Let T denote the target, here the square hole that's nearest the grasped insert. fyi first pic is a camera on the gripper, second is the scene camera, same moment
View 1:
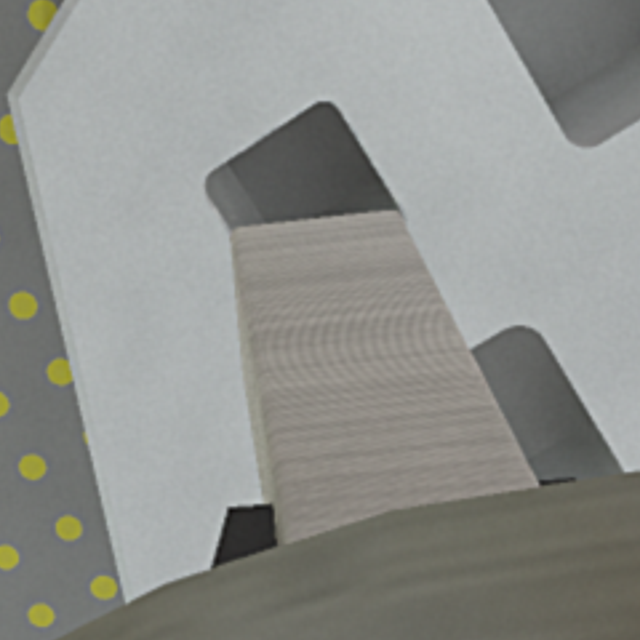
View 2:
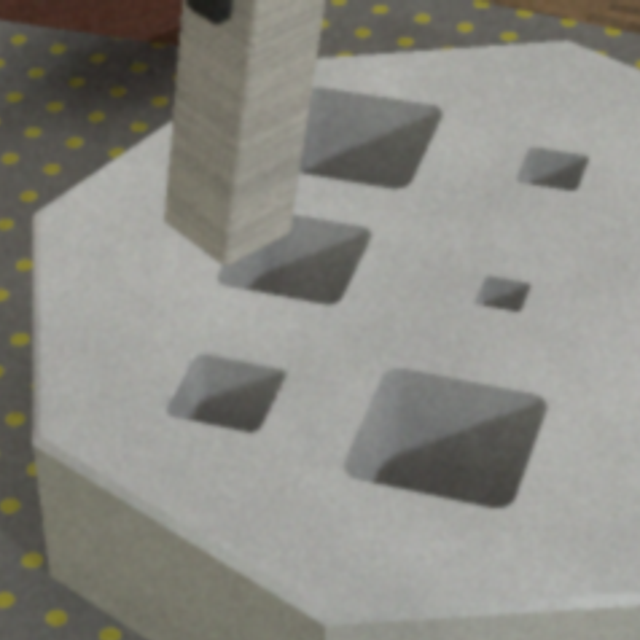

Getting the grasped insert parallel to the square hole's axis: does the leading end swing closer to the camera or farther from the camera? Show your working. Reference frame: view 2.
If it were straight, the grasped insert would be seen about 53° from end-on
It's seen about 52° from end-on
Its rear end leans 53 - 52 = 1° closer to the camera, so its leading end points farther from the camera
Final answer: closer

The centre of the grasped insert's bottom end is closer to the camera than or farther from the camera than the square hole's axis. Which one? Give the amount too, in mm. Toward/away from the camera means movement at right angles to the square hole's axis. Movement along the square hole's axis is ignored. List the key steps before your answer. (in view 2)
View 2: leading end at x=226, y=228, square hole at x=226, y=391
View 1: leading end at x=319, y=296, square hole at x=303, y=203
Let g be the gap along the axis, d the offset away from view 2's camera, and s the offset to the right in view 2
s ≈ 1.3 mm
In view 2 it looks 34.4 mm out along the axis: 0.75 g + 0.66 d = 34.4
In view 1 it looks 11.1 mm out along the axis: 0.21 g - 0.7 d + 0.68 s = 11.1
Solving: g = 46.4 mm, d = -0.7 mm
Final answer: closer, 0.7 mm

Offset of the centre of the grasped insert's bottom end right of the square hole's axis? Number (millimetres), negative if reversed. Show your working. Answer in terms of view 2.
Leading end at x=226, y=228, square hole at x=226, y=391
Gap along the axis ≈ 46.3 mm
Pushed straight in, it lands at x=232, y=392
Its miss has a component of 5.8 px right
Scale that way ≈ 4.35 px/mm
Offset = 5.8 / 4.35 = 1.3 mm
Final answer: 1.3

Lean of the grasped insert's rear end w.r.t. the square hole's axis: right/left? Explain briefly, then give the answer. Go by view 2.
Leading end at x=226, y=228
50 mm back along its center line: x=251, y=22
If it were straight, that would be at x=220, y=18
The difference has a component of 31.4 px right
At about 5.15 px/mm, that's 31.4 / 5.15 = 6.1 mm
Its rear end leans asin(6.1 / 50) = 7° that way, so its leading end points left
Final answer: right

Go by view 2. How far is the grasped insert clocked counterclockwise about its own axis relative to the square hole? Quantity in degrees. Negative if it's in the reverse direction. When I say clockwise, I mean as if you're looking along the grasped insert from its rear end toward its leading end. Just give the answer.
-28

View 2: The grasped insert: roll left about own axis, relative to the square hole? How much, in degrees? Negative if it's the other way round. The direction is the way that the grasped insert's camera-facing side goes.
28
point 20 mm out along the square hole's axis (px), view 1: x=307, y=234
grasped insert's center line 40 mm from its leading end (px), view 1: x=366, y=449
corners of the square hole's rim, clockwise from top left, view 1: x=197, y=180, x=329, y=94, x=410, y=225, x=279, y=305
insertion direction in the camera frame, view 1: [0.08, -0.38, 0.92]
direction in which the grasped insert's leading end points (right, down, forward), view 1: [0.00, -0.46, 0.89]
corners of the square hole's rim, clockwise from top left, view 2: x=196, y=350, x=288, y=369, x=257, y=432, x=163, y=413
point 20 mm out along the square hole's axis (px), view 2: x=223, y=323
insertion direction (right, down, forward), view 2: [0.06, 0.66, 0.75]
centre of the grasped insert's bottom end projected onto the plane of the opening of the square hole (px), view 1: x=309, y=211
